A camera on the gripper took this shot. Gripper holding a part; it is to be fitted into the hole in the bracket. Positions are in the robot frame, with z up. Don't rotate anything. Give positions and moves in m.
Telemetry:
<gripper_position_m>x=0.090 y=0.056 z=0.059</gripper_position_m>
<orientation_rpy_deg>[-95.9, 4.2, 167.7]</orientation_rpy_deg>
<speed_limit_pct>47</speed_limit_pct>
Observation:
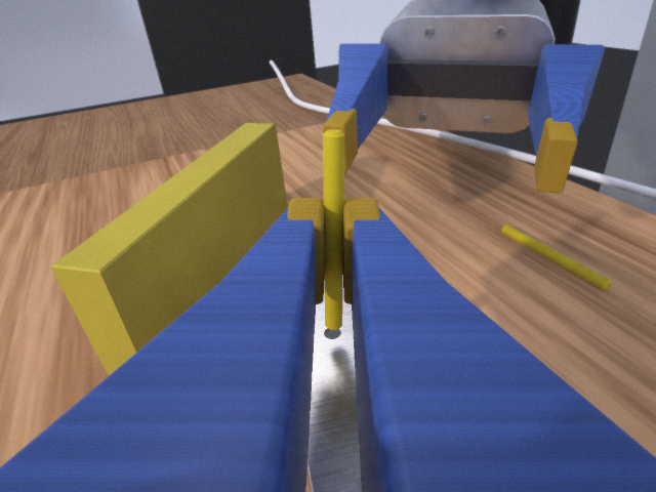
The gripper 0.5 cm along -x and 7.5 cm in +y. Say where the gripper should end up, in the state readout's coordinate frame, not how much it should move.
x=0.085 y=0.131 z=0.059

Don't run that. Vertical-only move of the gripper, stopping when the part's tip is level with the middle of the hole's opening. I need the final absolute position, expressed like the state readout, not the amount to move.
x=0.090 y=0.056 z=0.053
